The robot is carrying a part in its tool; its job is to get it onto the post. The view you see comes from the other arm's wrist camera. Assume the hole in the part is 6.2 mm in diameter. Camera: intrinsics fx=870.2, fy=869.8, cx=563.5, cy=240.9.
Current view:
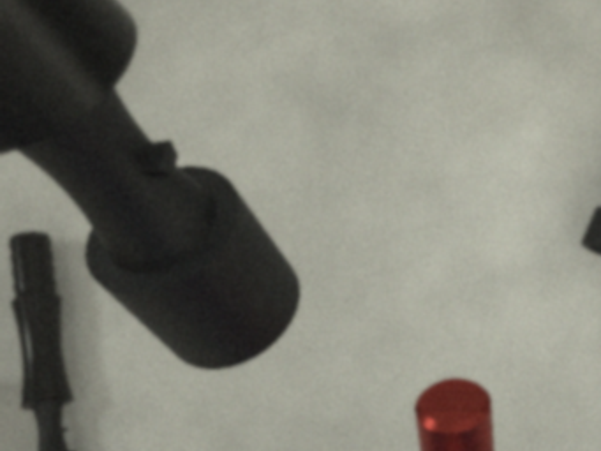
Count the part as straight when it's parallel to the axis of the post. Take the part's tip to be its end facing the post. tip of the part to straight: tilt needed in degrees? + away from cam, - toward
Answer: -18°

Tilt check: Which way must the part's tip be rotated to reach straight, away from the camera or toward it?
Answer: The tip must be rotated 18° toward the camera.

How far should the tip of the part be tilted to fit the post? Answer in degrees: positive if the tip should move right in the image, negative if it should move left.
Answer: -14°

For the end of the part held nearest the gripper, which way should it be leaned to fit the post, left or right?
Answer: right

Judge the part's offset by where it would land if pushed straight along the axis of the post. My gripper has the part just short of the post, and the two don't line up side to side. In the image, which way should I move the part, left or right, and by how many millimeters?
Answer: Right, 15.2 mm

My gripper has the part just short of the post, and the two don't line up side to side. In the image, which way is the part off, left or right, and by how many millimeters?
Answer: Left, 15.2 mm

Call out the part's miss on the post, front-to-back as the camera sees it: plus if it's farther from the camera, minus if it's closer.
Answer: +12.1 mm

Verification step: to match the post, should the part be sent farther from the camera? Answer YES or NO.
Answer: NO

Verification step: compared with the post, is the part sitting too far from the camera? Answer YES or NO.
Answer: YES
